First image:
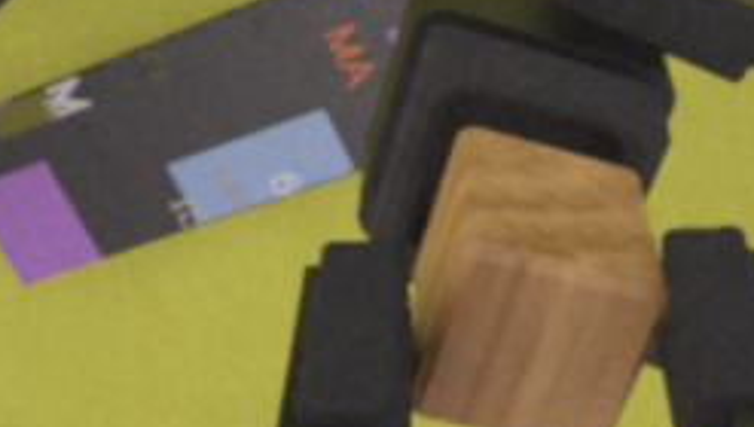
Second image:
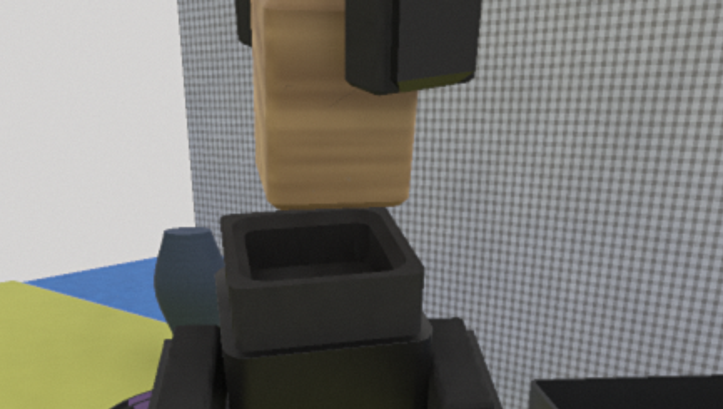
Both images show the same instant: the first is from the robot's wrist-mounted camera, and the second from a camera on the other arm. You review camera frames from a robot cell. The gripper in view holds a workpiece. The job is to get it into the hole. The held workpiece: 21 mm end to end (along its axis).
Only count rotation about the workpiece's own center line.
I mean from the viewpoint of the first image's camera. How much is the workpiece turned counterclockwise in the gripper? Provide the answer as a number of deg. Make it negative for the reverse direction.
-19

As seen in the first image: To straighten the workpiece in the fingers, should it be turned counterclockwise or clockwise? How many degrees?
19 degrees counterclockwise

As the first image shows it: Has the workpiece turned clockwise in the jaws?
yes
